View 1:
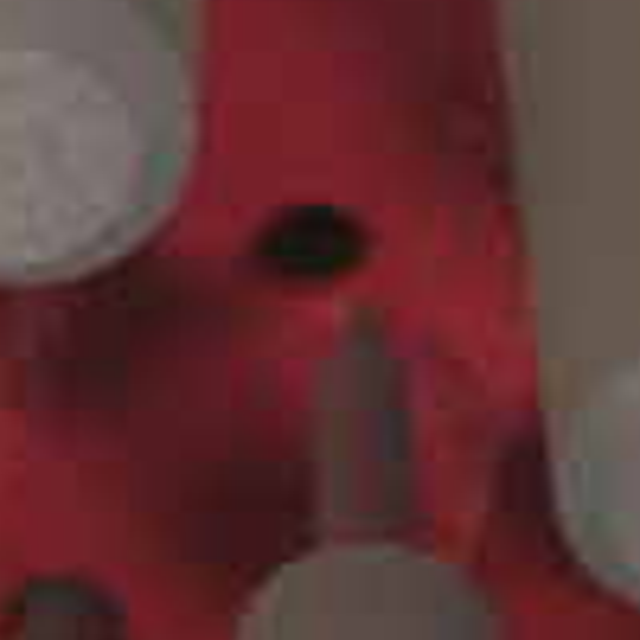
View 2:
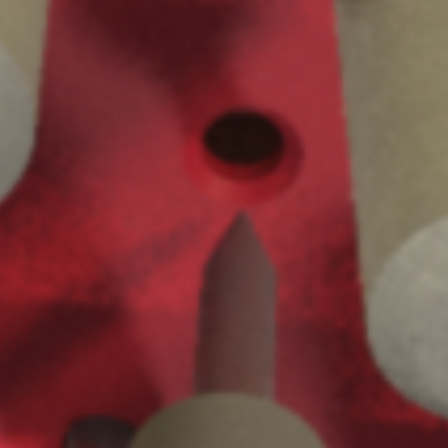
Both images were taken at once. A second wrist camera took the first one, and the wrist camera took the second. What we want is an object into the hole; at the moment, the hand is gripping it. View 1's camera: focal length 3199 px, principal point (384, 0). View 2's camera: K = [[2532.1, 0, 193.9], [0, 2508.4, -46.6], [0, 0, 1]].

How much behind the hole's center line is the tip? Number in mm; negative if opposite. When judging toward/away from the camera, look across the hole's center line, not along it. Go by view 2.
+2.8

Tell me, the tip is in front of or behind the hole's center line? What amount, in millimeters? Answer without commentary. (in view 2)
Behind, 2.8 mm

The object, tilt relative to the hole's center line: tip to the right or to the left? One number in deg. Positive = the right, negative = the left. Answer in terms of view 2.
+3

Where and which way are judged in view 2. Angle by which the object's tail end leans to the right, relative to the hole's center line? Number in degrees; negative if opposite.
-3

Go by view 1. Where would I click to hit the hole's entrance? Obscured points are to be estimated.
(313, 263)

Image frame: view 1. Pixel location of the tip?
(363, 304)

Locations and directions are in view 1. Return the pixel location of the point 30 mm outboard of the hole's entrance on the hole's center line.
(316, 587)

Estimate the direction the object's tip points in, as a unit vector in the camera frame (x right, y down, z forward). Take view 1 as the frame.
[-0.01, -0.48, 0.87]

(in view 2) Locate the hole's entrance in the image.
(243, 155)

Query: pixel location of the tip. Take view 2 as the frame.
(242, 215)

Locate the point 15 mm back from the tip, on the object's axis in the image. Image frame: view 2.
(235, 341)

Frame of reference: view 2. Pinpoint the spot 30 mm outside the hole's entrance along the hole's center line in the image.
(251, 416)

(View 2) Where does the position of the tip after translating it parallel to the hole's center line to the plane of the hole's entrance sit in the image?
(241, 188)

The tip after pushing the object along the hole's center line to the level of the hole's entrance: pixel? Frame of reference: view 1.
(362, 271)

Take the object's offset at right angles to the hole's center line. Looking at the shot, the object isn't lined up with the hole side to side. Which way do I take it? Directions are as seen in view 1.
Left

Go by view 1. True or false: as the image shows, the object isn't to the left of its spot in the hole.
True
